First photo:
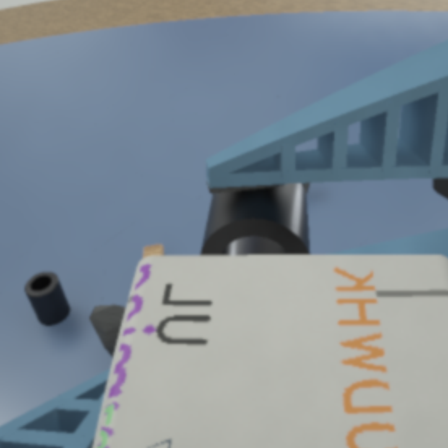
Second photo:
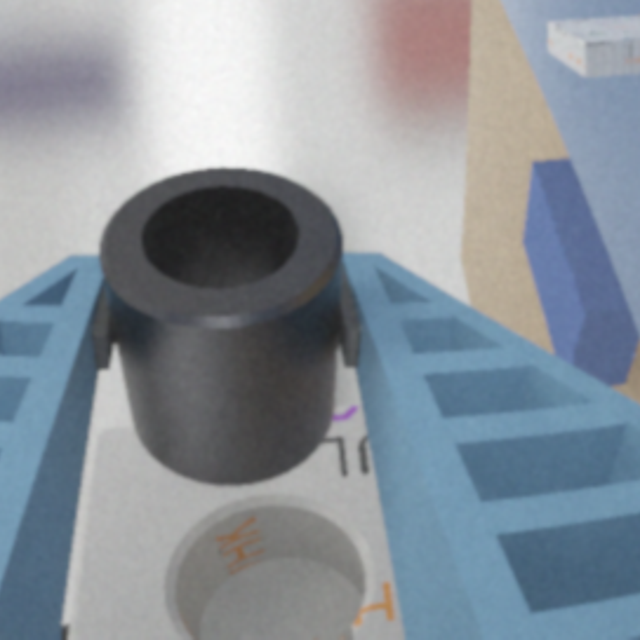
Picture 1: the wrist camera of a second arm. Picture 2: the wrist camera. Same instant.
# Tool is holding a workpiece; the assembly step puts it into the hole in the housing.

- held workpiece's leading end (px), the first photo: (255, 266)
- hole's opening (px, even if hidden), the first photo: (315, 358)
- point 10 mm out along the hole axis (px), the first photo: (314, 321)
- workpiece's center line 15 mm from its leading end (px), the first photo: (257, 230)
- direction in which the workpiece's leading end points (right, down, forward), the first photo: [0.06, 0.57, -0.82]
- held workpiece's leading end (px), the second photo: (232, 402)
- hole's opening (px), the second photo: (268, 580)
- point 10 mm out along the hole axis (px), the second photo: (258, 549)
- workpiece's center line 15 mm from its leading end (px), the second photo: (226, 322)
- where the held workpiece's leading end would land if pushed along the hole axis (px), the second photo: (260, 504)
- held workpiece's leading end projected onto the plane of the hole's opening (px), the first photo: (249, 356)
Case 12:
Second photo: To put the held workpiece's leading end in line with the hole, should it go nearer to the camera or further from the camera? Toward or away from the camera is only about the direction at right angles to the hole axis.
nearer
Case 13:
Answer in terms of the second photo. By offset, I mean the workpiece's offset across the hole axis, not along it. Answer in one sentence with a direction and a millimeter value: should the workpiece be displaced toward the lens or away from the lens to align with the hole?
It should be displaced 12.9 mm toward the lens.
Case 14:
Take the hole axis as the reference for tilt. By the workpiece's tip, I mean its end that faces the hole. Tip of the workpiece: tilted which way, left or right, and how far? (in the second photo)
6° to the left
